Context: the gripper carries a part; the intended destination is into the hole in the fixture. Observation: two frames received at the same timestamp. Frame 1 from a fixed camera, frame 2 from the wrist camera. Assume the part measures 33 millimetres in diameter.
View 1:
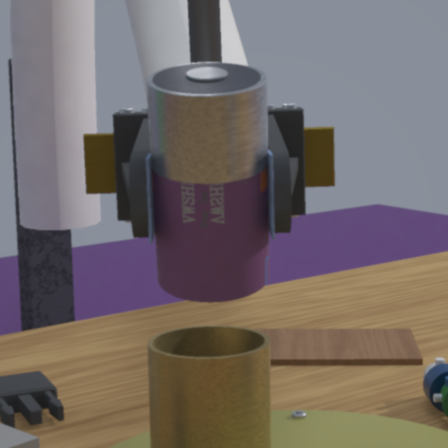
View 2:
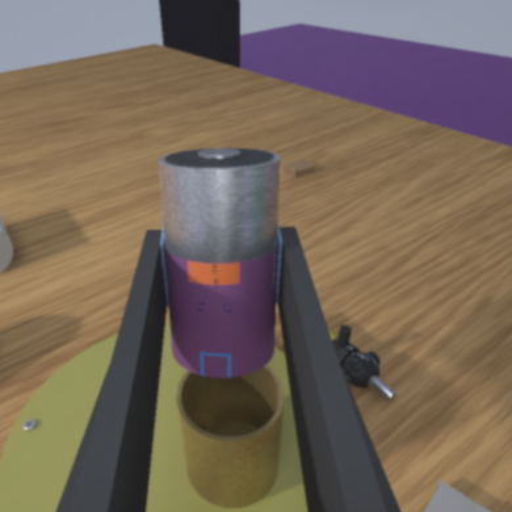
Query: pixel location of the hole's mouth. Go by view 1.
(208, 341)

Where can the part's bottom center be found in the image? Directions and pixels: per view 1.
(213, 277)

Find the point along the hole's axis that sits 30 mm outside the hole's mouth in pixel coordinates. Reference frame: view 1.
(207, 242)

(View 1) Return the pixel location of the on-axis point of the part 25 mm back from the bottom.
(210, 199)

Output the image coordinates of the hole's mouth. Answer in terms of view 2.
(230, 392)

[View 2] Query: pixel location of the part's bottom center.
(223, 347)

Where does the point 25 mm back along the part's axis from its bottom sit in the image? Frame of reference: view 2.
(221, 276)

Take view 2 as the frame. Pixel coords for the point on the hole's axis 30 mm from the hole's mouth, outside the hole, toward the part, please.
(228, 330)

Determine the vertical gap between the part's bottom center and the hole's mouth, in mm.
20.0

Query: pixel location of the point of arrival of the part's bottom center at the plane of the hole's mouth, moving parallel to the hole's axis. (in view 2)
(224, 387)

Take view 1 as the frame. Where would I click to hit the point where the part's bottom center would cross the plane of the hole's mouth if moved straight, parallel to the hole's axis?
(214, 343)

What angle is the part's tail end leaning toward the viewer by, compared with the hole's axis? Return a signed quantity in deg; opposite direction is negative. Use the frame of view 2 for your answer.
-14

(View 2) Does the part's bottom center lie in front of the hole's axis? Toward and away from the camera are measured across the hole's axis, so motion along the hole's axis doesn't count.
no

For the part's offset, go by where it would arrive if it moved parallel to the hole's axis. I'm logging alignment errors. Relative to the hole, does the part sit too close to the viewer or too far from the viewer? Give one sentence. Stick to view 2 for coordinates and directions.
It sits too far from the viewer.

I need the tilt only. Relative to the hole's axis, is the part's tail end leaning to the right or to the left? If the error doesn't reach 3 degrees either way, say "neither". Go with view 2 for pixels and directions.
neither

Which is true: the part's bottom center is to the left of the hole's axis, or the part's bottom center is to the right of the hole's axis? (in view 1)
right

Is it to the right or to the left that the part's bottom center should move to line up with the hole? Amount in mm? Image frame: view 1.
1.8 mm left
